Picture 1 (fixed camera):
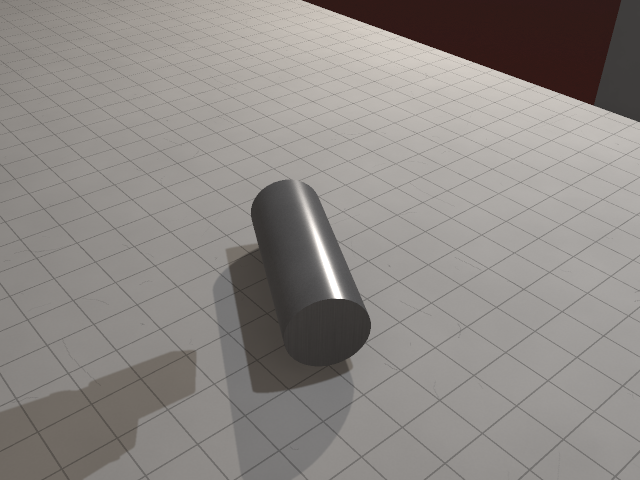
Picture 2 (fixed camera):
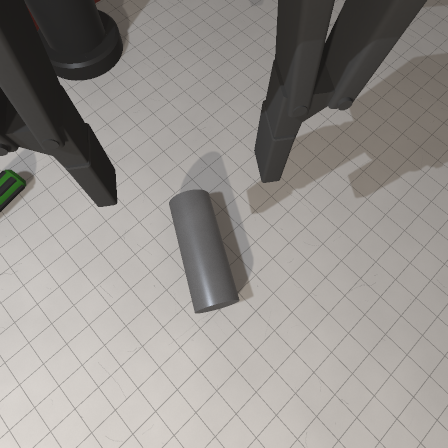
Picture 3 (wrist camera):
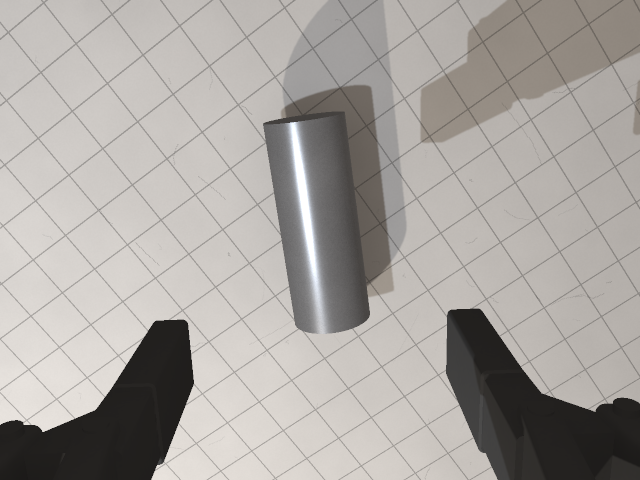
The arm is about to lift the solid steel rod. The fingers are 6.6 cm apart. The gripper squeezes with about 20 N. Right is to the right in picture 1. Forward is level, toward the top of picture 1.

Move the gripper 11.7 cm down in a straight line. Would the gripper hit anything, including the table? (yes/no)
no
